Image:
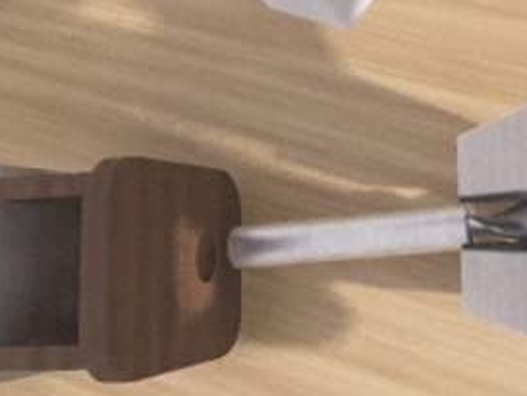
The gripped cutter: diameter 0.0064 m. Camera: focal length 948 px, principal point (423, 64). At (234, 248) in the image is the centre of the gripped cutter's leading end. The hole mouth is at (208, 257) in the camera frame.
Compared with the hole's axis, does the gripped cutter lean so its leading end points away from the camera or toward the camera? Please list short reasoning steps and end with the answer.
Leading end at (234, 248)
30 mm back along its center line: (421, 230)
If it were straight, that would be at (424, 239)
The difference has a component of 2.1 px toward the camera
At about 1.63 px/mm, that's 2.1 / 1.63 = 1.3 mm
Its rear end leans asin(1.3 / 30) = 2° that way, so its leading end points away from the camera
Answer: Away

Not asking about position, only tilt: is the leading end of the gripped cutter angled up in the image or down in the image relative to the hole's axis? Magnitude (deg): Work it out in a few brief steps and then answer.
Leading end at (234, 248)
30 mm back along its center line: (421, 230)
If it were straight, that would be at (424, 239)
The difference has a component of 9.0 px up in the image
At about 6.99 px/mm, that's 9.0 / 6.99 = 1.3 mm
Its rear end leans asin(1.3 / 30) = 2° that way, so its leading end points down in the image
Answer: Down, 2°

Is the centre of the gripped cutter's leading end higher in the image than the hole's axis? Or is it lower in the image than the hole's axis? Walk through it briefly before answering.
Leading end at (234, 248), hole at (208, 257)
Gap along the axis ≈ 2.6 mm
Pushed straight in, it lands at (218, 248)
Its miss has a component of 8.8 px up in the image
Scale that way ≈ 6.71 px/mm
Offset = 8.8 / 6.71 = 1.3 mm
Answer: Higher

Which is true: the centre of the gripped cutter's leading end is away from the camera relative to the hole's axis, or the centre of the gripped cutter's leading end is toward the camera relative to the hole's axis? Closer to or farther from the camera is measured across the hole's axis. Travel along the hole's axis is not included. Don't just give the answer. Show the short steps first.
Leading end at (234, 248), hole at (208, 257)
Gap along the axis ≈ 2.6 mm
Pushed straight in, it lands at (218, 248)
Its miss has a component of 10.3 px away from the camera
Scale that way ≈ 2.96 px/mm
Offset = 10.3 / 2.96 = 3.5 mm
Answer: Away

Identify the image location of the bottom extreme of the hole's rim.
(208, 282)

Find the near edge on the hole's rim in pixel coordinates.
(197, 258)

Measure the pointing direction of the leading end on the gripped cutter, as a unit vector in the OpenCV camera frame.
[-0.96, 0.13, 0.26]

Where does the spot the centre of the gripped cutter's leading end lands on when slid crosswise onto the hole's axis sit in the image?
(224, 257)
